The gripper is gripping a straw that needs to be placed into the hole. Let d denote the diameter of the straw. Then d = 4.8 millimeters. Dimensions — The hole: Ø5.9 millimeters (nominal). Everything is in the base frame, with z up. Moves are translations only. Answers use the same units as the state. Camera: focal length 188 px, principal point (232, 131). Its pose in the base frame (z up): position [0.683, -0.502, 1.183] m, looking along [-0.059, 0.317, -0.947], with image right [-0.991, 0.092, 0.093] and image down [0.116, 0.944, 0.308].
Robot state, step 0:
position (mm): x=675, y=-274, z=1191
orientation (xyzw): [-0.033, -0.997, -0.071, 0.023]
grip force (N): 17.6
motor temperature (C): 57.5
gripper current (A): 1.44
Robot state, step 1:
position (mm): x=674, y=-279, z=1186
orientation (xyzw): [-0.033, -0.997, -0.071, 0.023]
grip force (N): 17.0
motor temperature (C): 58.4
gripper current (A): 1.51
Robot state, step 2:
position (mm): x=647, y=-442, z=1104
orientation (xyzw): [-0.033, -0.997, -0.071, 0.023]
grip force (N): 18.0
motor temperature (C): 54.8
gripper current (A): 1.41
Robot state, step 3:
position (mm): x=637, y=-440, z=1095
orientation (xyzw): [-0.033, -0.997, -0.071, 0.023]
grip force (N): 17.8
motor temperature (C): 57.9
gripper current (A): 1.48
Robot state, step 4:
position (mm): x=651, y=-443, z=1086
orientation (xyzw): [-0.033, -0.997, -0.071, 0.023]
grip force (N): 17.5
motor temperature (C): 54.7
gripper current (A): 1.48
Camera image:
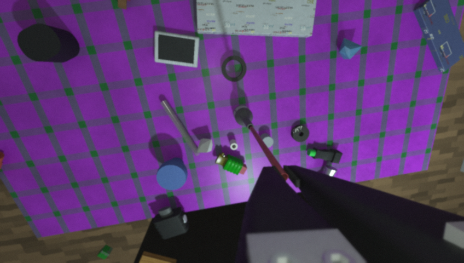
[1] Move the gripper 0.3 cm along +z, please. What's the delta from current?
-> x=0, y=0, z=3

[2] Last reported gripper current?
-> 1.48 A
